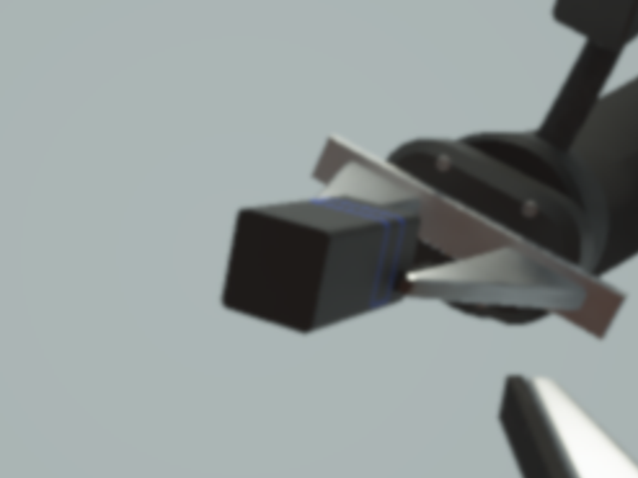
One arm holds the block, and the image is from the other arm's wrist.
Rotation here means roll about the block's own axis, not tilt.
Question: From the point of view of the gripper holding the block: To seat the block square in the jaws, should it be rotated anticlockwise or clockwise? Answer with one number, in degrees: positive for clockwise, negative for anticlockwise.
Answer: -13.8
